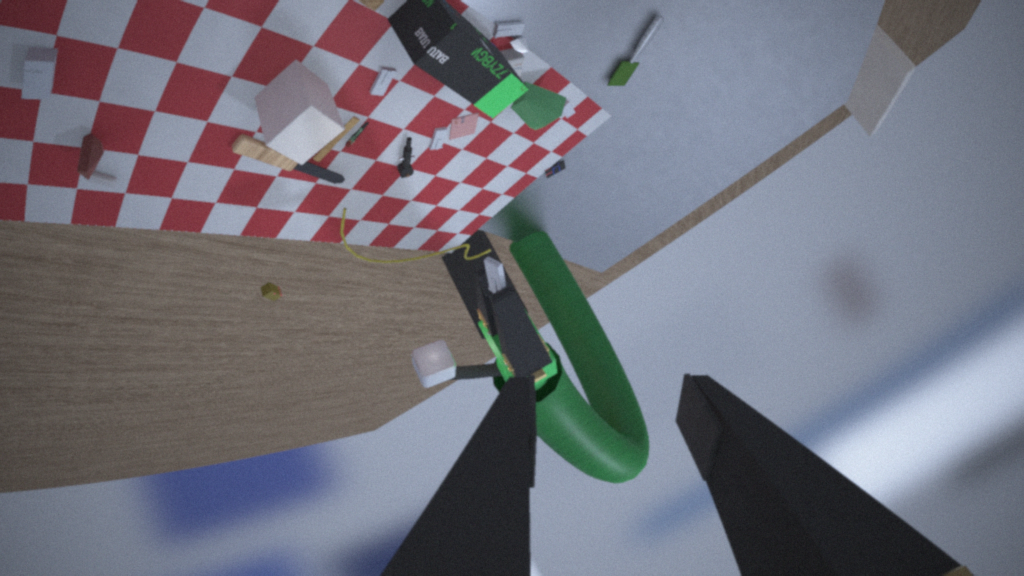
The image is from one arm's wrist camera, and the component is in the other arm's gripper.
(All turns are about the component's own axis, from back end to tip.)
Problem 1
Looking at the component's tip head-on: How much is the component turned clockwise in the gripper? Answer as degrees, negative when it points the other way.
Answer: -21
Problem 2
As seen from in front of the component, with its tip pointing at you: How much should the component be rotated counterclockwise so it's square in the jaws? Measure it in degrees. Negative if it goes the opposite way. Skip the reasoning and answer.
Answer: -21
